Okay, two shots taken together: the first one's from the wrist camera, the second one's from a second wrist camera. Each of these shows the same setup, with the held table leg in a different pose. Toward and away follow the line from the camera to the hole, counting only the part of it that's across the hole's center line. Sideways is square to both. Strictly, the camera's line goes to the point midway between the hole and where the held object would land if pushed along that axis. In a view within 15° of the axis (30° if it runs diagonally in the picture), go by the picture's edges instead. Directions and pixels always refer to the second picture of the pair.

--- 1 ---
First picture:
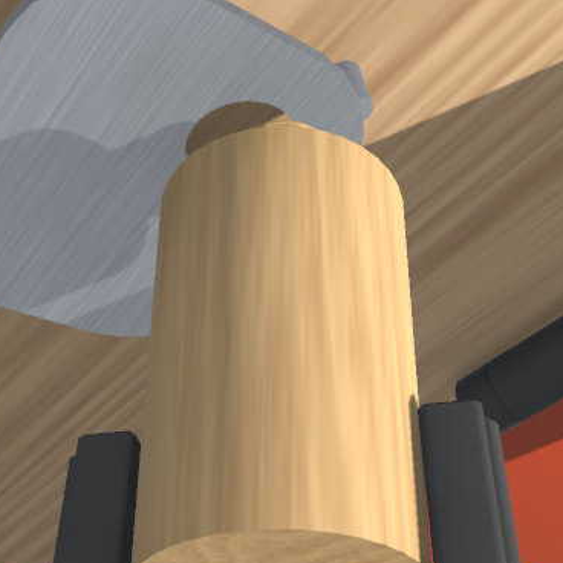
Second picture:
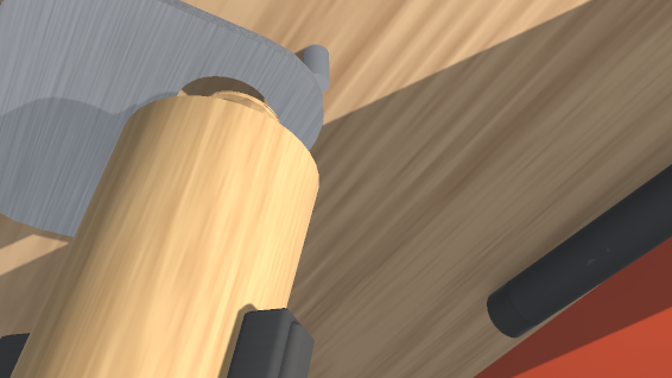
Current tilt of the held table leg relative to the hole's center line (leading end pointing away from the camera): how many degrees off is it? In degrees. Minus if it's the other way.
-4

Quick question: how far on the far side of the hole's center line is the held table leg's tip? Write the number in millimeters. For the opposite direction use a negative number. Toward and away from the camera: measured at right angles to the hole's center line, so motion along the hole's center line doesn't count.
-5.4
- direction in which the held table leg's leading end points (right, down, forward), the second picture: [0.01, -0.79, 0.62]

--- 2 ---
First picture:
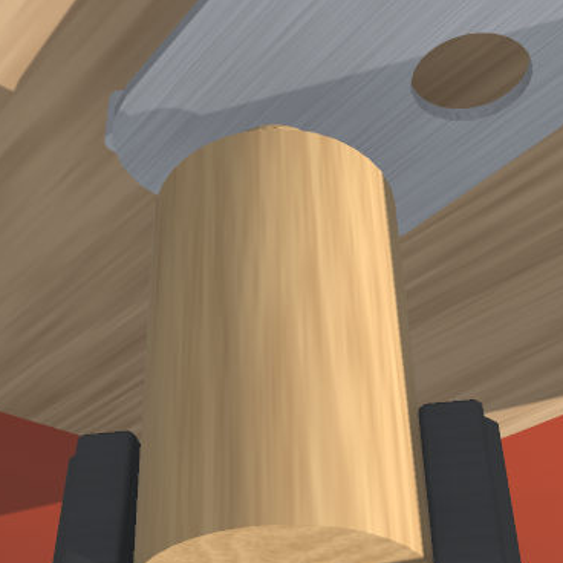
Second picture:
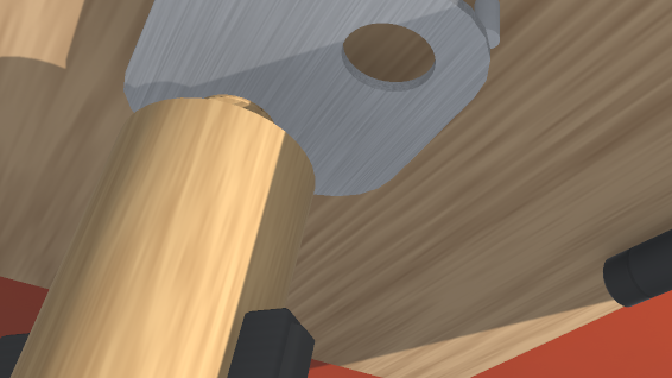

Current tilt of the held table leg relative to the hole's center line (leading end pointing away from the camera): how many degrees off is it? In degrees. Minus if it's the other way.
7

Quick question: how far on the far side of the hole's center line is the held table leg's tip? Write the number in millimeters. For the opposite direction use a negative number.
16.1
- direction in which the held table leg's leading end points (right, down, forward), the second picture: [-0.02, -0.77, 0.63]

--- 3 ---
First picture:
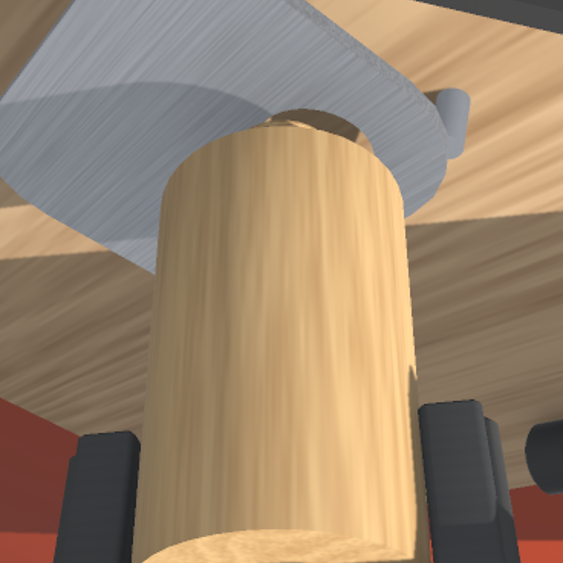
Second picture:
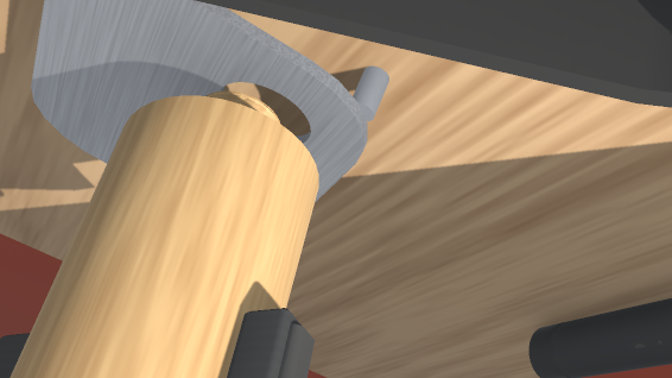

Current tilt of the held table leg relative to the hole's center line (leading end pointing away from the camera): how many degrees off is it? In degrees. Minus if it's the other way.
12

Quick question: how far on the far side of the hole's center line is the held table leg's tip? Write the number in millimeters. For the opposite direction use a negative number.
2.8
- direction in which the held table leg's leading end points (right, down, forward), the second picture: [0.01, -0.79, 0.62]
